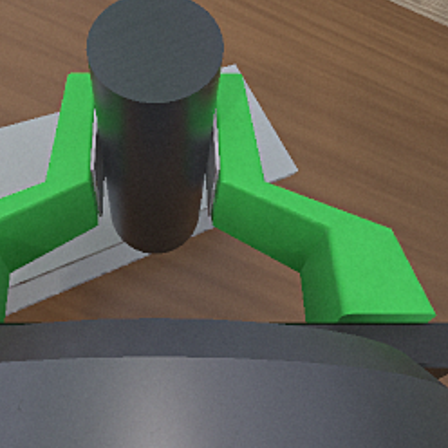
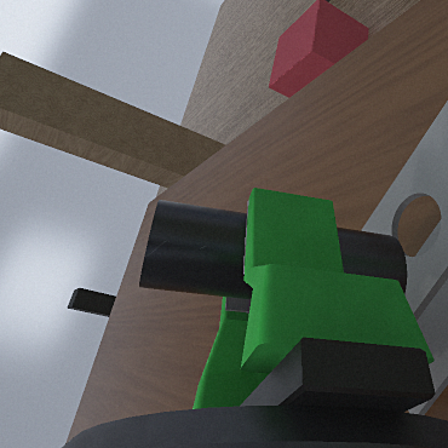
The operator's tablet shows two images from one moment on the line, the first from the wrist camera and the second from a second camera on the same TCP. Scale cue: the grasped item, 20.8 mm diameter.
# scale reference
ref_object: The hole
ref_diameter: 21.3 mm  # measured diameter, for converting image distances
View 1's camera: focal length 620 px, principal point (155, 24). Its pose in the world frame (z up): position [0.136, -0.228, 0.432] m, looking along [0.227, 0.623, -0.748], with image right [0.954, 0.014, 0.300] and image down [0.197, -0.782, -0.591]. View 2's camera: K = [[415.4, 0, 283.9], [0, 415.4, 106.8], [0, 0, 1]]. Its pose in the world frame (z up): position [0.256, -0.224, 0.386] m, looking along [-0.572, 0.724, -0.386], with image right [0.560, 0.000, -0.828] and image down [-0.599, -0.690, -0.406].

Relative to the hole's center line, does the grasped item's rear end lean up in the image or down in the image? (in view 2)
down

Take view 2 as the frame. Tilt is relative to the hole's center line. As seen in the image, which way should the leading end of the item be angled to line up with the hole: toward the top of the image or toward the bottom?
bottom

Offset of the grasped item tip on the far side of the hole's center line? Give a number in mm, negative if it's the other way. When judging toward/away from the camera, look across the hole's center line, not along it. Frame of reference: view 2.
-13

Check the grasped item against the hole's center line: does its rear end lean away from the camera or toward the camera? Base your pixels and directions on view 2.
away

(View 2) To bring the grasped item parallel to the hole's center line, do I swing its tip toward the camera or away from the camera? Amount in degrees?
14° away
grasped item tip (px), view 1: (155, 208)
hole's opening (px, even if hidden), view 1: (139, 158)
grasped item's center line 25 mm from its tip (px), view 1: (155, 161)
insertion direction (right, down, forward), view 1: [-0.30, 0.59, 0.75]
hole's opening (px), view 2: (415, 224)
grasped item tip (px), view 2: (387, 273)
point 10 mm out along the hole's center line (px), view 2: (393, 214)
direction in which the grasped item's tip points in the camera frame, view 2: [0.96, 0.20, 0.20]
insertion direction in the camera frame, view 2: [0.83, 0.41, 0.39]
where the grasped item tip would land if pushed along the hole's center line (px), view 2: (429, 288)
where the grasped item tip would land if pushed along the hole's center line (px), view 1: (135, 233)
